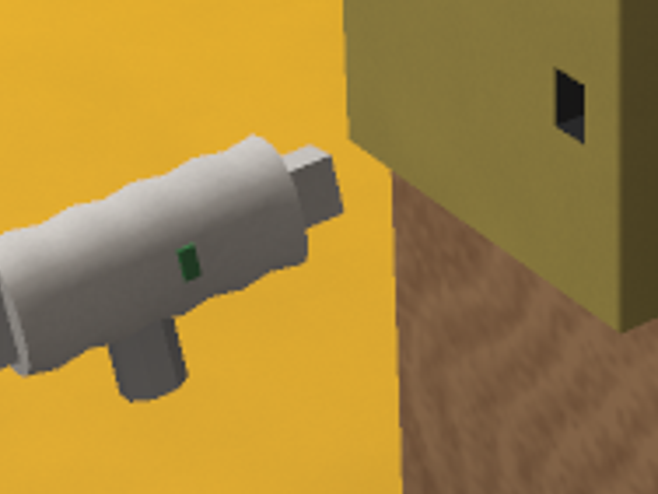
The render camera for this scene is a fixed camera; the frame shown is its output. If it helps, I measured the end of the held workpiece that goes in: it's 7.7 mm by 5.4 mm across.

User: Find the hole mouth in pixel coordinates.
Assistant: [569, 105]
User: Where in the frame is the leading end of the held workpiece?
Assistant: [328, 178]
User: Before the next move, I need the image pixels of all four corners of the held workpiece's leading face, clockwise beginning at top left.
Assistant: [311, 144], [331, 154], [345, 212], [325, 201]
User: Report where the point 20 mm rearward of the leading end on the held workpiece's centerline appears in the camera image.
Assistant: [171, 242]
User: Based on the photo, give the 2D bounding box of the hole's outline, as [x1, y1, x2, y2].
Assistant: [554, 66, 584, 145]
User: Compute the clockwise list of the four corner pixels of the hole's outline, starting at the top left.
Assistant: [554, 66], [584, 85], [584, 145], [554, 126]
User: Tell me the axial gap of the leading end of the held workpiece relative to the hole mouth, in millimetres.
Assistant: 27.4
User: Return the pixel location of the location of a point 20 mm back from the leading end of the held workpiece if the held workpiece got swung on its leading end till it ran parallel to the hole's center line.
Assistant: [176, 235]
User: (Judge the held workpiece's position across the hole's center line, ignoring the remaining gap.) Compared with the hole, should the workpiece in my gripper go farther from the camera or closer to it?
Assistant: It should go closer to the camera.
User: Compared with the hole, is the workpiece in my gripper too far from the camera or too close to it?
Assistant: It's too far from the camera.
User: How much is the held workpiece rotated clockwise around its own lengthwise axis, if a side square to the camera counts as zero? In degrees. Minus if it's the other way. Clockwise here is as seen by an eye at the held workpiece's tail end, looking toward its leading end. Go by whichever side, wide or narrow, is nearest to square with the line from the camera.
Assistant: 22.8
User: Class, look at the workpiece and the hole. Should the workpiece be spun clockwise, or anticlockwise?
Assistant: clockwise
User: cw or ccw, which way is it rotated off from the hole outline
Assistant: ccw
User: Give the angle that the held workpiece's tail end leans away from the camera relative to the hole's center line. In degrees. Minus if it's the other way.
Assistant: 6.1
